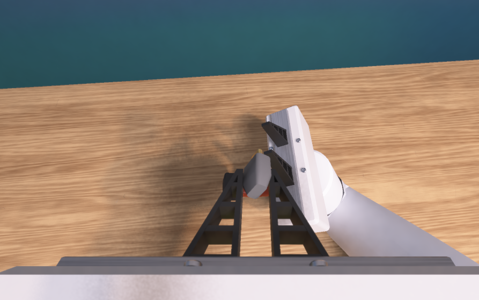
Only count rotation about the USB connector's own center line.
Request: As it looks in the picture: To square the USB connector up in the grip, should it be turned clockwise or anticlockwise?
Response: Anticlockwise
